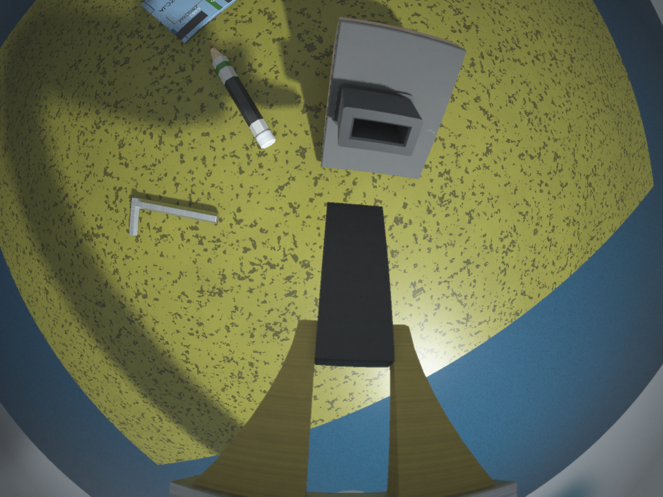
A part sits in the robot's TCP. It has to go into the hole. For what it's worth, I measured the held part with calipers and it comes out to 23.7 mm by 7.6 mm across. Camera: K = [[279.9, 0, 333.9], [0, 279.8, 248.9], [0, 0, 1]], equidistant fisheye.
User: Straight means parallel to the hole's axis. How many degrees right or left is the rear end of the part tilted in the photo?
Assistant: 2° left.

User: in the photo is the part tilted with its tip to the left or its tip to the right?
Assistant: right

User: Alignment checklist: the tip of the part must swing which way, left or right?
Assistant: left

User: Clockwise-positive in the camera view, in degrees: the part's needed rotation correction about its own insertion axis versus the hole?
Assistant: 3°

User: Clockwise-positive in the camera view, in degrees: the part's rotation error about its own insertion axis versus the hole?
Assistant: -3°

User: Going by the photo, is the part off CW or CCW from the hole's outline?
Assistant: It's off 3° CCW.

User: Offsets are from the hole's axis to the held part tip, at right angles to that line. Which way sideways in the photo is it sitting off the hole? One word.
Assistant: left

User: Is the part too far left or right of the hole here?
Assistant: left

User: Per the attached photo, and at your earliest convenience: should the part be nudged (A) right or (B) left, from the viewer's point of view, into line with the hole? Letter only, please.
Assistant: A

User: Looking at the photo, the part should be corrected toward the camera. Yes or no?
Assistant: Yes
